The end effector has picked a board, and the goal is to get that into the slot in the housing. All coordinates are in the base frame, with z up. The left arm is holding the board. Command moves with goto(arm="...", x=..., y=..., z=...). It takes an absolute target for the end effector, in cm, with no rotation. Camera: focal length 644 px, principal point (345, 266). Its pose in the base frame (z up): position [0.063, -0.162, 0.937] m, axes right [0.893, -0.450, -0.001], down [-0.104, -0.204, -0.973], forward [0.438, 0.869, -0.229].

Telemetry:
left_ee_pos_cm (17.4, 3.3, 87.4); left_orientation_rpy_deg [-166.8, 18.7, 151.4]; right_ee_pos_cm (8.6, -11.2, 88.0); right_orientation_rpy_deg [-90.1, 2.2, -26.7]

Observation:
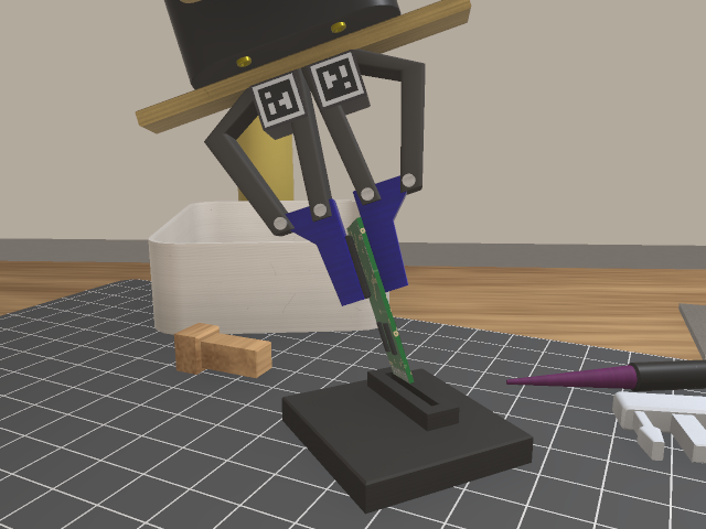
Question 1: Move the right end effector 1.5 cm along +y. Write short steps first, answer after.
Now at (8.6, -11.2, 88.0)
Move by (0.0, 1.5, 0.0)
x: 8.6 + 0.0 = 8.6
y: -11.2 + 1.5 = -9.7
z: 88.0 + 0.0 = 88.0
Final answer: goto(arm="right", x=8.6, y=-9.7, z=88.0)
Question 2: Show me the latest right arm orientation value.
[-90.1, 2.2, -26.7]
